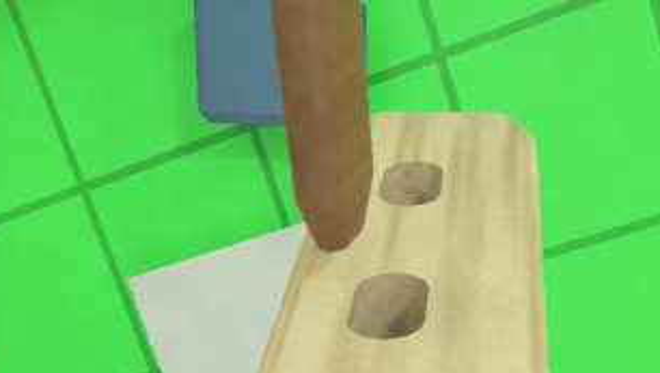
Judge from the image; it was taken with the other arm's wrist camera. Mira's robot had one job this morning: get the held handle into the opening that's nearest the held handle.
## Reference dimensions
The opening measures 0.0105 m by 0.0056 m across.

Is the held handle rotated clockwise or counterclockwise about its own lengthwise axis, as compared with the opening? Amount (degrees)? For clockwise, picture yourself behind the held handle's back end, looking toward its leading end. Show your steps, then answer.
Across its leading end, its midline runs from [325, 235] to [355, 238]
Matched to the opening, that would run from [324, 236] to [356, 236]
So it's rolled about 15° clockwise
Answer: Clockwise, 15 deg
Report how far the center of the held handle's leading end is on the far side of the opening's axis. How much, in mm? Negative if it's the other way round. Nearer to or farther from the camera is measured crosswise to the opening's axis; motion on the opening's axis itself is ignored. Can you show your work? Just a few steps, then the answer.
Leading end at [340, 236], opening at [389, 304]
Gap along the axis ≈ 4.0 mm
Pushed straight in, it lands at [345, 286]
Its miss has a component of 20.9 px away from the camera
Scale that way ≈ 6.14 px/mm
Offset = 20.9 / 6.14 = 3.4 mm
Answer: 3.4
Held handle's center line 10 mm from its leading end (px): [326, 98]
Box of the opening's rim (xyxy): [347, 273, 428, 339]
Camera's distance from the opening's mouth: 8.3 cm
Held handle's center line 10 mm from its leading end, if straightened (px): [326, 98]
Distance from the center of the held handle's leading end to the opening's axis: 4.6 mm
